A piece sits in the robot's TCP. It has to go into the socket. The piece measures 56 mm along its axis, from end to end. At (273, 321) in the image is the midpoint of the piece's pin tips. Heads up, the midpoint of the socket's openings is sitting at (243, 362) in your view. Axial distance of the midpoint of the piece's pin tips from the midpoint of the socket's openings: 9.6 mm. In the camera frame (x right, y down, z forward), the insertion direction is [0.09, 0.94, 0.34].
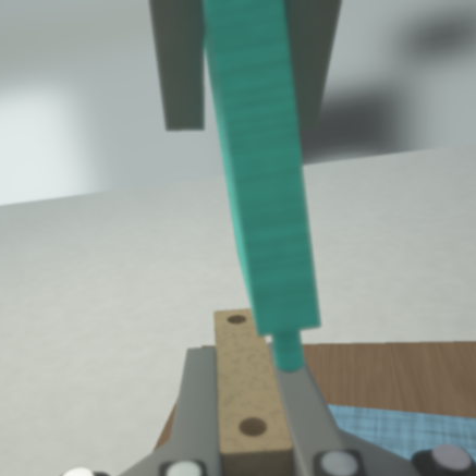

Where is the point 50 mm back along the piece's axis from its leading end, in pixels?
(234, 45)

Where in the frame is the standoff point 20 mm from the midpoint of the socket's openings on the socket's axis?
(237, 271)

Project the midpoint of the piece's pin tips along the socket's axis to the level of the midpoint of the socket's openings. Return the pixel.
(275, 364)

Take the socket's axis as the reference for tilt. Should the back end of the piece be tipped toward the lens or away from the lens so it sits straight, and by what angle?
Toward the lens, 5.5°

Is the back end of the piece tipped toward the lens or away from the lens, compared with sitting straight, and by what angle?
Away from the lens, 5.5°

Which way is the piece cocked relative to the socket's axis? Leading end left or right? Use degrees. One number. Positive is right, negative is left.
+5.2

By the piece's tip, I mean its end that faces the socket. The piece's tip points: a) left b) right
b

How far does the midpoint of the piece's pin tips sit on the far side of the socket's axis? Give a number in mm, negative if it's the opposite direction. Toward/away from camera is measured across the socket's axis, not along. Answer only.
-1

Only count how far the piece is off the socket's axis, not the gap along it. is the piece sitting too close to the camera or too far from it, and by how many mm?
too close to the camera, 1 mm

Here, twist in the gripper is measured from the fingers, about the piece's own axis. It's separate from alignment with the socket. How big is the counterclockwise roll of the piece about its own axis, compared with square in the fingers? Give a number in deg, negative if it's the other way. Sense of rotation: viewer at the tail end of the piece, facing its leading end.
-0.9

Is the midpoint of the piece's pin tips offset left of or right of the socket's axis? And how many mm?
right, 6 mm
